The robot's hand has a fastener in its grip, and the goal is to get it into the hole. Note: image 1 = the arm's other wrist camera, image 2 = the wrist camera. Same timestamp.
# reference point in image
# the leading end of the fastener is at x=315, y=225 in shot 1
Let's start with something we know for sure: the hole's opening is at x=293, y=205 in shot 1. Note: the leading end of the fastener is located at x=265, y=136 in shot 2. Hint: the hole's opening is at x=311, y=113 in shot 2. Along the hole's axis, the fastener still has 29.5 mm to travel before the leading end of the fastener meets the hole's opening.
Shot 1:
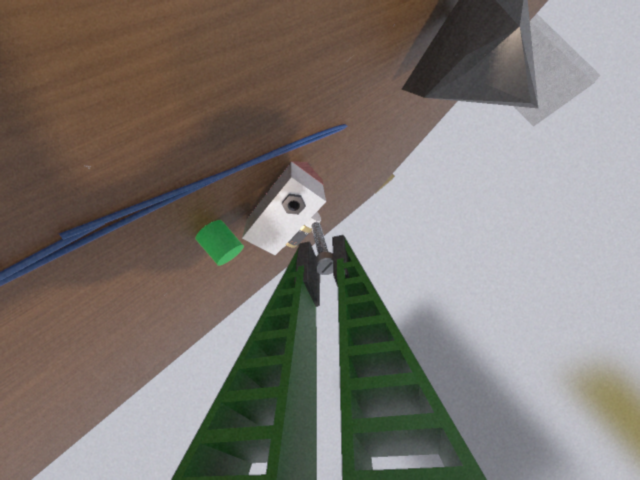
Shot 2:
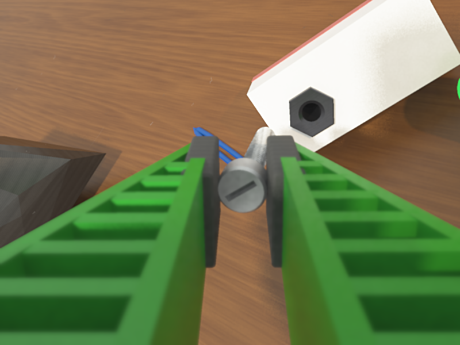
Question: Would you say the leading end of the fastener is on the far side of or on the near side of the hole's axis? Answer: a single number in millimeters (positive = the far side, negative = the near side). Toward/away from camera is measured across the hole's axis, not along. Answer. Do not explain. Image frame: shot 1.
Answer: -4
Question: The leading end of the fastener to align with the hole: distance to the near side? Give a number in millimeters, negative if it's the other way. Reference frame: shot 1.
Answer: -4
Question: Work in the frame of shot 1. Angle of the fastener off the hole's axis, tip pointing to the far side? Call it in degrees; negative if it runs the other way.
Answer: 4
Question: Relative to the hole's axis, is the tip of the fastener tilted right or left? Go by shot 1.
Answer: Left
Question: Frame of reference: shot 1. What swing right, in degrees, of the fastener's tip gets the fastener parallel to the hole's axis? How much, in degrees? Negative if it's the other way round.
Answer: 4
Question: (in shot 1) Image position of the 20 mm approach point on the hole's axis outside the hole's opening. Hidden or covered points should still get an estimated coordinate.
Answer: x=293, y=222
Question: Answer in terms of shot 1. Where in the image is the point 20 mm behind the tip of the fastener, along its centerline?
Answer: x=321, y=245
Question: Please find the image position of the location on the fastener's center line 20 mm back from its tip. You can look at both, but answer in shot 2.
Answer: x=254, y=161
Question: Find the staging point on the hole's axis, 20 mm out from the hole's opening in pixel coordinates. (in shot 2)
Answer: x=313, y=128
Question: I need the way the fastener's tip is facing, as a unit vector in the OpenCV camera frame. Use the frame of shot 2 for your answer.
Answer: [0.21, -0.38, 0.90]
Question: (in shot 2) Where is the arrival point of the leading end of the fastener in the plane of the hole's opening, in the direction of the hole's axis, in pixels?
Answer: x=270, y=112
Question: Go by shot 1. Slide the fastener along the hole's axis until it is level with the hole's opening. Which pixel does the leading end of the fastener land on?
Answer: x=312, y=200
